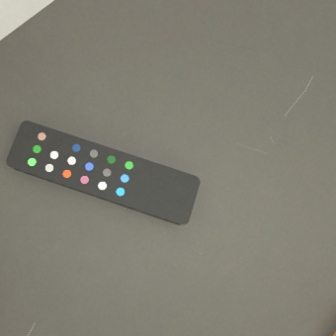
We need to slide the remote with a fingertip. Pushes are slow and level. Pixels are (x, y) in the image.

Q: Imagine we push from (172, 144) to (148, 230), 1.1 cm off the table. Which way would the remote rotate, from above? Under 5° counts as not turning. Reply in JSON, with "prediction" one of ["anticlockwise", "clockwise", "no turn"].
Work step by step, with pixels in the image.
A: In the image, it goes mostly down.
The center of mass is at (102, 172).
The push's line passes right of the center of mass.
Pushing down, right of the center of mass, turns it clockwise.
Answer: {"prediction": "clockwise"}
